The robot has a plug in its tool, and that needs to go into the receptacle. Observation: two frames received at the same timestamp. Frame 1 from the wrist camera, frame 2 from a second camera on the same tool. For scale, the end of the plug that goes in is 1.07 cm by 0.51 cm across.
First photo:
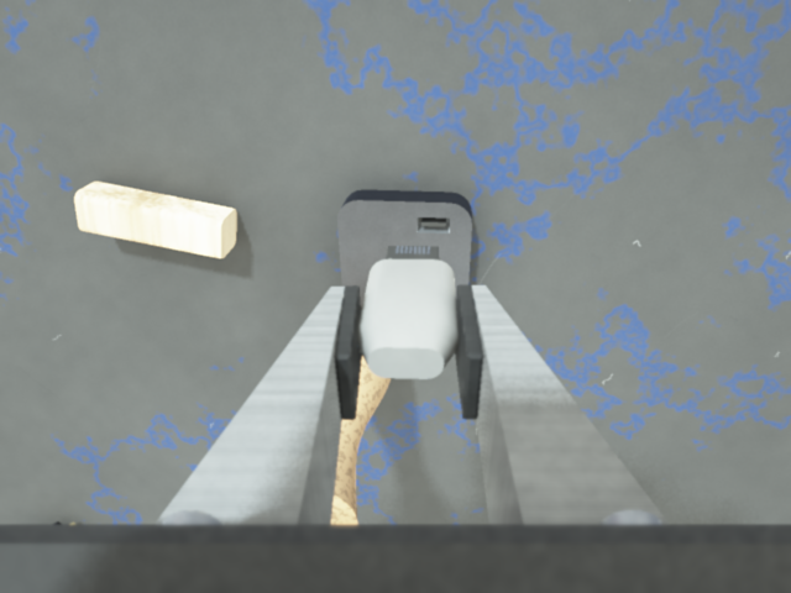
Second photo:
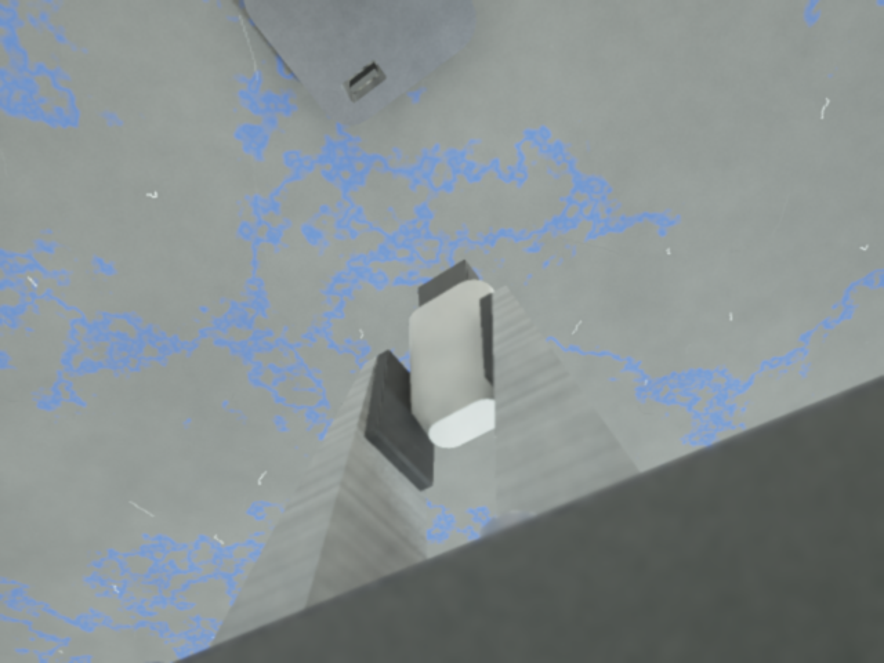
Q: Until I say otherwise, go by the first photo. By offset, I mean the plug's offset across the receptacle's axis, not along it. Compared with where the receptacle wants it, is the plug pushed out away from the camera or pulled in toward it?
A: Pulled in
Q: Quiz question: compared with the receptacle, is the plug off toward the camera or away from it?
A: Toward it
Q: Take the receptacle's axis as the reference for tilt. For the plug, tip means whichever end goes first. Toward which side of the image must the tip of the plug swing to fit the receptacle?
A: Right
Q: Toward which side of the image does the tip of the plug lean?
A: Left
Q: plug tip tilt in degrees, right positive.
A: -3
